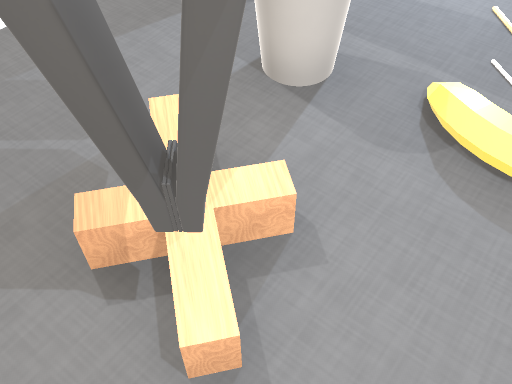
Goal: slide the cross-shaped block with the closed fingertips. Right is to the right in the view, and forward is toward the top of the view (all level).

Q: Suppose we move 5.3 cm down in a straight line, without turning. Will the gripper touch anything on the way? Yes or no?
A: No
